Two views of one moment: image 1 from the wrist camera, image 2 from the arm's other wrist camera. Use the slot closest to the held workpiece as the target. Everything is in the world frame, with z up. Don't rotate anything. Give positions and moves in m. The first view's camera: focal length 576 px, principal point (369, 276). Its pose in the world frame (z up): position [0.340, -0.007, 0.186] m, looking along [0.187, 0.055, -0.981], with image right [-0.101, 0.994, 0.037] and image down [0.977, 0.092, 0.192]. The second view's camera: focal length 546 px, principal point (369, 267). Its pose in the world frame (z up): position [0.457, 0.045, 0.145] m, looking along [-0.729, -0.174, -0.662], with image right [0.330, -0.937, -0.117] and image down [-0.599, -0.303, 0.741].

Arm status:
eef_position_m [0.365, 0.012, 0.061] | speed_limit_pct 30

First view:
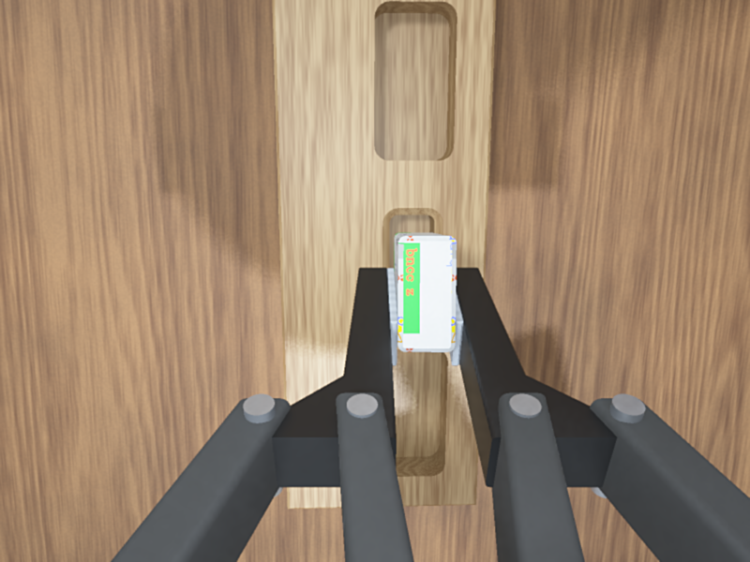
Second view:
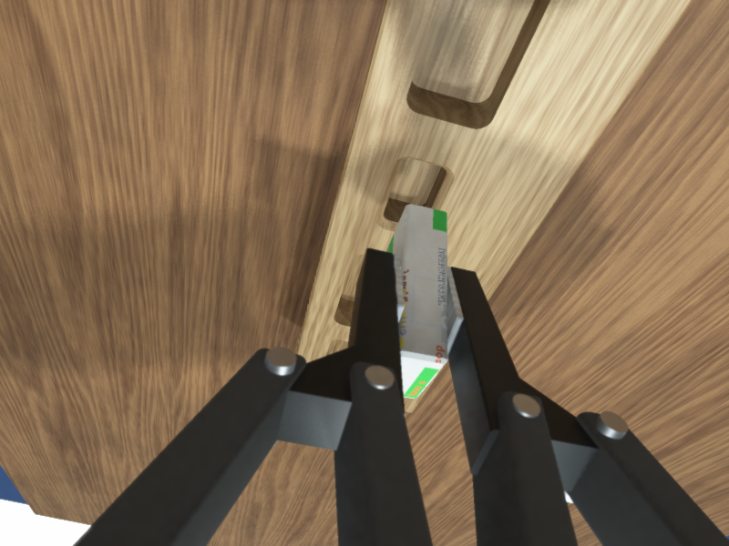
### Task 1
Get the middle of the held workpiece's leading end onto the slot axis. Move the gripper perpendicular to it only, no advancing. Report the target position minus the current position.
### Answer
[-0.002, 0.001, 0.000]
